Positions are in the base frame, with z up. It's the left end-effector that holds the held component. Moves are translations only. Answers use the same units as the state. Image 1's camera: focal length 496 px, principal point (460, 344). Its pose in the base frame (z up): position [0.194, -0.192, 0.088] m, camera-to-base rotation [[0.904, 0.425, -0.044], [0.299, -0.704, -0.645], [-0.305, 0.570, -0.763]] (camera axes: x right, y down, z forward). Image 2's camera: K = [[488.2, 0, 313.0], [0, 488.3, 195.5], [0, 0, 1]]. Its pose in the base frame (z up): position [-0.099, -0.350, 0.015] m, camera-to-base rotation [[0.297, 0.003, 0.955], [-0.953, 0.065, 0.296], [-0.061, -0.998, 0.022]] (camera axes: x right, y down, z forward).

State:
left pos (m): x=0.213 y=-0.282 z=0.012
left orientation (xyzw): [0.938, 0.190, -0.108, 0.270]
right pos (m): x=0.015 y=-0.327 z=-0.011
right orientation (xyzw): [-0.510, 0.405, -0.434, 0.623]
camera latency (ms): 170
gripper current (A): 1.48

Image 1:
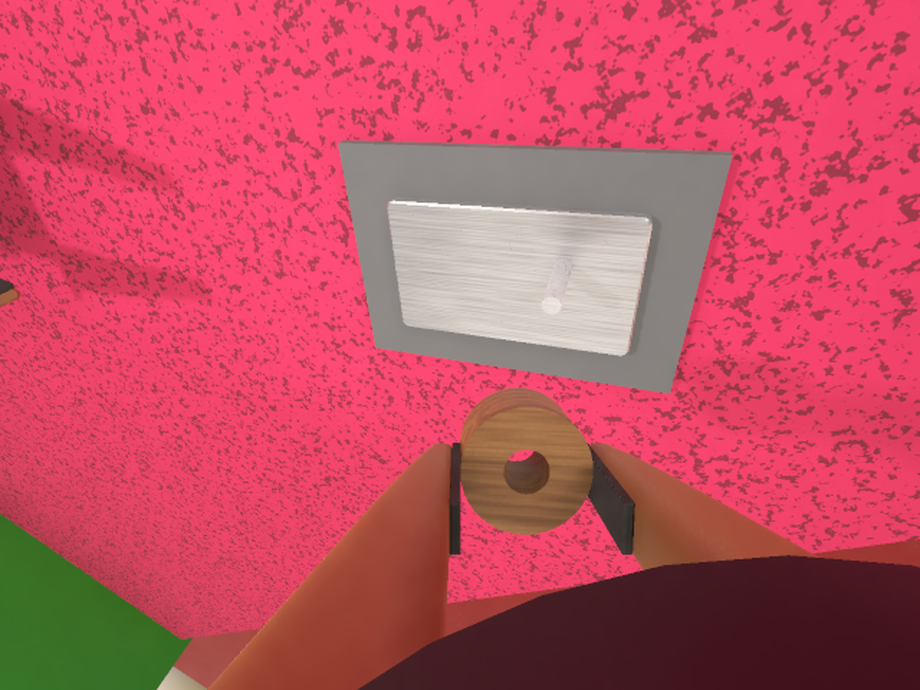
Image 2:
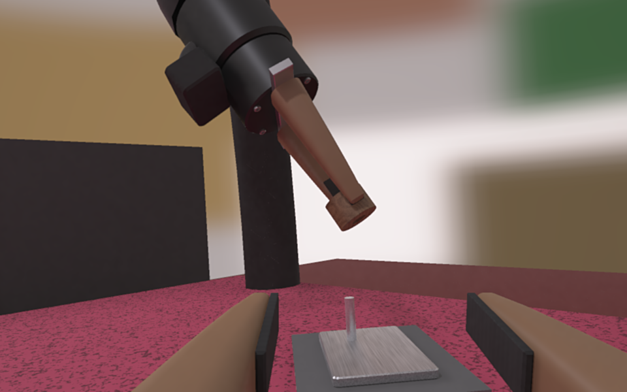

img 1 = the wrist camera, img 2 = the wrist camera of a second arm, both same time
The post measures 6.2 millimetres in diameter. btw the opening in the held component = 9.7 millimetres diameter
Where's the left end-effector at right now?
x=0.213 y=-0.282 z=0.012

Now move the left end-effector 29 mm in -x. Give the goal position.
x=0.184 y=-0.282 z=0.012
